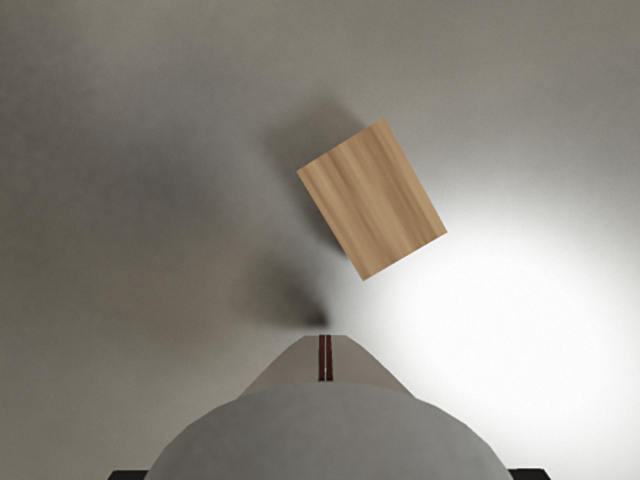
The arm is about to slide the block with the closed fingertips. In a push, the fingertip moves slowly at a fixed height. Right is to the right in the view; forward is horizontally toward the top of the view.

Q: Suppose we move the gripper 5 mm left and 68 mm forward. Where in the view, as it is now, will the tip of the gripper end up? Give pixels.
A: [313, 171]

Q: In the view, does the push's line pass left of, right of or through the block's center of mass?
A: Left of it

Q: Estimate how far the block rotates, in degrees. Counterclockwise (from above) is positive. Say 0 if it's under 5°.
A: -27
